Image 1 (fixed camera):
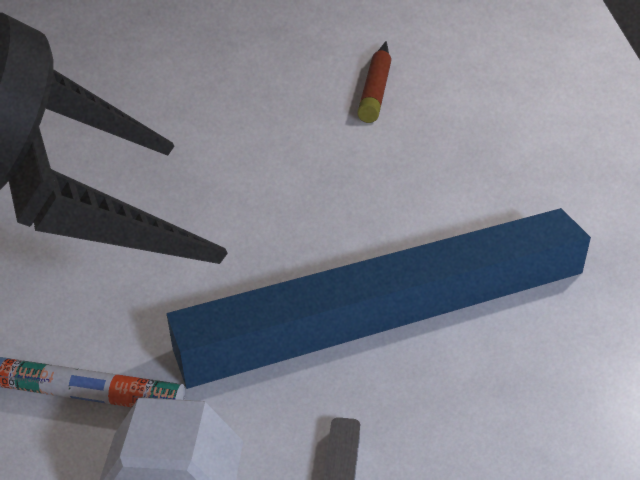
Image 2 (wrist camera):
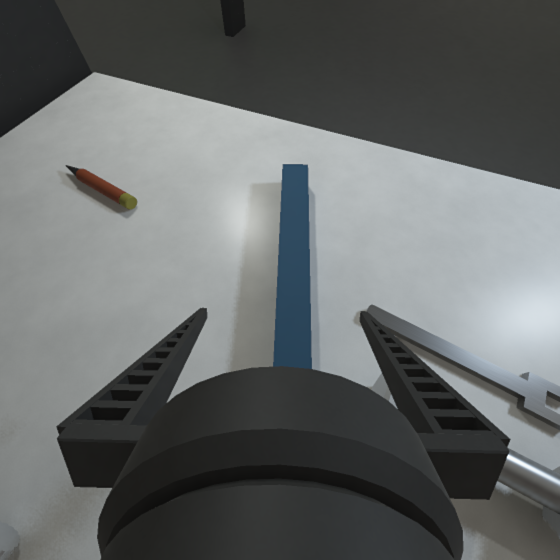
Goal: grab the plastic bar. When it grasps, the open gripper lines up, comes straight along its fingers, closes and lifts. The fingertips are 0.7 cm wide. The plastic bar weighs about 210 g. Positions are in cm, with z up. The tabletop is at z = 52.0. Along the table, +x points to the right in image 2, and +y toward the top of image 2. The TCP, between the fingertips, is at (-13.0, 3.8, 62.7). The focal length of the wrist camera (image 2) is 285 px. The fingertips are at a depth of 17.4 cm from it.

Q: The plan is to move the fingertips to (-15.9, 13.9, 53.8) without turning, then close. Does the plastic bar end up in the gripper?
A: No.

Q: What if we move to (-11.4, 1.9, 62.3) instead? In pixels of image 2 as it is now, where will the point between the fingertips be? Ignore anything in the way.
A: (309, 347)

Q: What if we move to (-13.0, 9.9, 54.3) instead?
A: (282, 288)
